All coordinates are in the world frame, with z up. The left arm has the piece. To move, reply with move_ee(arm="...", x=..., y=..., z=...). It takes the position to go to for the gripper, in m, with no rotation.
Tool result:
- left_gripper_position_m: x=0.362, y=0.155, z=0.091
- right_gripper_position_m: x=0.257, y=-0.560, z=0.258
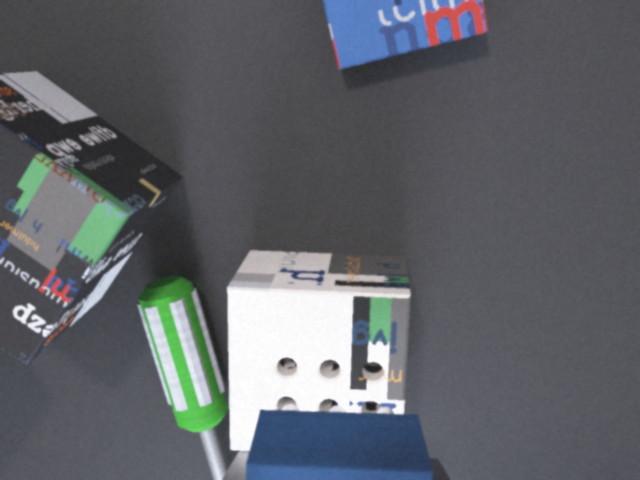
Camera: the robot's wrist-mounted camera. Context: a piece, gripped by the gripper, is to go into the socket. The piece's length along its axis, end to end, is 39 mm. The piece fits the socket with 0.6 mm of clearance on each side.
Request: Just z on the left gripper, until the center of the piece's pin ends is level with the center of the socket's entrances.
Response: move_ee(arm="left", x=0.362, y=0.155, z=0.073)

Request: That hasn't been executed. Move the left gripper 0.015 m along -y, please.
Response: move_ee(arm="left", x=0.362, y=0.140, z=0.091)
